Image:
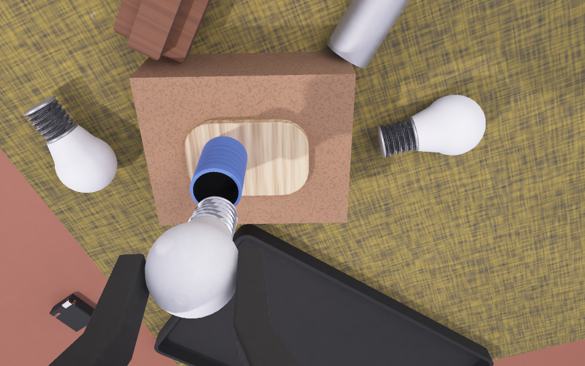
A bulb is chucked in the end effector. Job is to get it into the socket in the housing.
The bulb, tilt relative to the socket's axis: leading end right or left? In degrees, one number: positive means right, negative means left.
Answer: 5
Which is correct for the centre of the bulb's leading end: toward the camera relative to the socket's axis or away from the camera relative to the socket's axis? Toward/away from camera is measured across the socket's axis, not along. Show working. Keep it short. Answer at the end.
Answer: Leading end at (216, 215), socket at (215, 191)
Gap along the axis ≈ 7.6 mm
Pushed straight in, it lands at (219, 203)
Its miss has a component of 11.1 px away from the camera
Scale that way ≈ 2.13 px/mm
Offset = 11.1 / 2.13 = 5.2 mm
=> away
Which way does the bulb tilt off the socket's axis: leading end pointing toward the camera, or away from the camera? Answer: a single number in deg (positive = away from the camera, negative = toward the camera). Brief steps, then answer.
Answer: Leading end at (216, 215)
30 mm back along its center line: (198, 259)
If it were straight, that would be at (204, 269)
The difference has a component of 7.8 px toward the camera
At about 2.36 px/mm, that's 7.8 / 2.36 = 3.3 mm
Its back end leans asin(3.3 / 30) = 6° that way, so its leading end points away from the camera
=> 6
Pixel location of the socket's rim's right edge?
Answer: (238, 196)
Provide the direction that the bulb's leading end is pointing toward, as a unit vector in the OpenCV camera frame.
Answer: [0.05, -0.40, 0.91]
